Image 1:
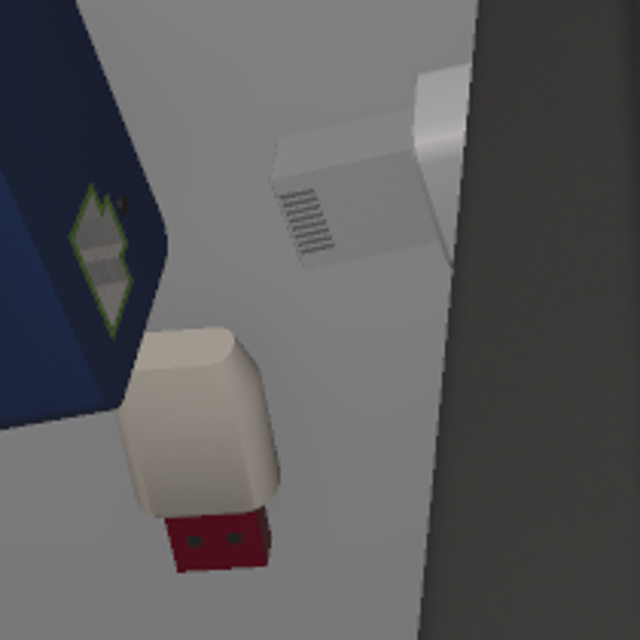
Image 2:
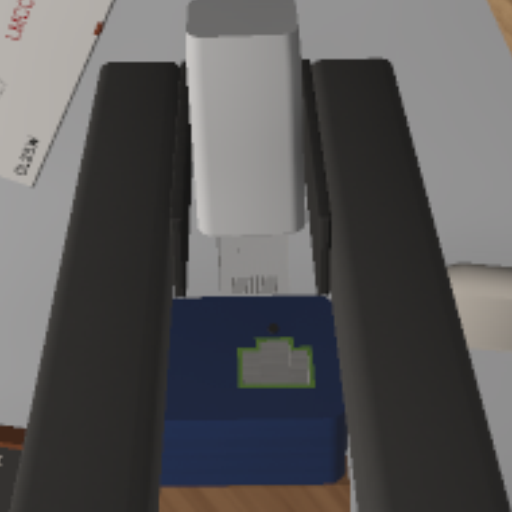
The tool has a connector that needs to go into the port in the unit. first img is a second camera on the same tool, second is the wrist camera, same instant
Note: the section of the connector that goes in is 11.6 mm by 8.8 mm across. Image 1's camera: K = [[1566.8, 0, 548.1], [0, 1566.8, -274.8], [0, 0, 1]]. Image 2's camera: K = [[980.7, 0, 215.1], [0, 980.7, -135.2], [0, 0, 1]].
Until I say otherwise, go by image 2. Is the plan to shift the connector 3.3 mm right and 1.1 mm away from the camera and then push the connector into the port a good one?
Yes. It's already straight, so go ahead.

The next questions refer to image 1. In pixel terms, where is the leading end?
(289, 204)

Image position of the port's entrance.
(101, 260)

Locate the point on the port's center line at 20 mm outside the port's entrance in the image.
(287, 225)

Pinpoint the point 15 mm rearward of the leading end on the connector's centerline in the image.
(432, 173)

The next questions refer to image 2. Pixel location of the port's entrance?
(275, 367)

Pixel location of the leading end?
(254, 281)

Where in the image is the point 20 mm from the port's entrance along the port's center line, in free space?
(274, 282)

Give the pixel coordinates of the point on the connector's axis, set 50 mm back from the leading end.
(242, 24)

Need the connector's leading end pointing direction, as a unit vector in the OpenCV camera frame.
[0.05, 0.94, 0.35]

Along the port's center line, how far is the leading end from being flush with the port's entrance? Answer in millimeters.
21.4 mm

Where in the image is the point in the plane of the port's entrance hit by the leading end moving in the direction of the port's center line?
(257, 372)

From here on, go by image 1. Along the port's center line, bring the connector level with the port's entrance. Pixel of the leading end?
(88, 242)
